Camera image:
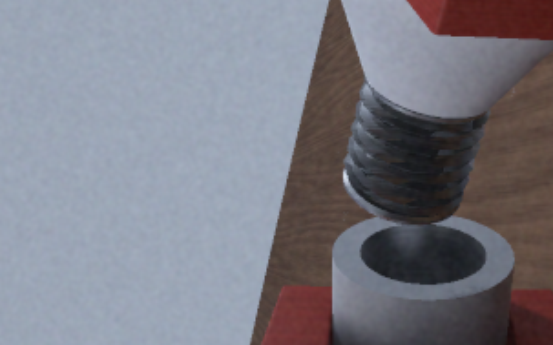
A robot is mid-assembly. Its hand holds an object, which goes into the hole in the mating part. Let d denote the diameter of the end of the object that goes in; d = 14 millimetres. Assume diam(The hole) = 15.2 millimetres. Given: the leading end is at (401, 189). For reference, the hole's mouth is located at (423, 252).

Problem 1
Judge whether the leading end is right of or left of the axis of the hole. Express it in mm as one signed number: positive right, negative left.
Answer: -2.8
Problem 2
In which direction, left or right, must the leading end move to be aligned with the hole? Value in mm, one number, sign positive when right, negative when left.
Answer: 2.8
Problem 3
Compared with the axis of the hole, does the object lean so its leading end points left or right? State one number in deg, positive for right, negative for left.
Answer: -11
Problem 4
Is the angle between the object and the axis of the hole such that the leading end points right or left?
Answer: Left
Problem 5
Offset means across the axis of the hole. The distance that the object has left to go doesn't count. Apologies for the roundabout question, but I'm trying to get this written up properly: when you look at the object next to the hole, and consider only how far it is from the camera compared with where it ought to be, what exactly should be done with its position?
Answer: Move it farther from the camera
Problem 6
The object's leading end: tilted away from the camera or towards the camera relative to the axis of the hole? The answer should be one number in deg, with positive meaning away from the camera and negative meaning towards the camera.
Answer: 10
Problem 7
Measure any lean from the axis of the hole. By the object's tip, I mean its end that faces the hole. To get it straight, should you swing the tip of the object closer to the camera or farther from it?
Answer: closer
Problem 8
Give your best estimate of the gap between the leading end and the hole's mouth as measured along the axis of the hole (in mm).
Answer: 9.7 mm
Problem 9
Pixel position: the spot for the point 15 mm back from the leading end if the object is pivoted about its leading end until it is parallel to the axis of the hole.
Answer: (405, 59)
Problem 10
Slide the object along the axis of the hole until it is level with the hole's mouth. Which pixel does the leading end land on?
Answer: (398, 265)
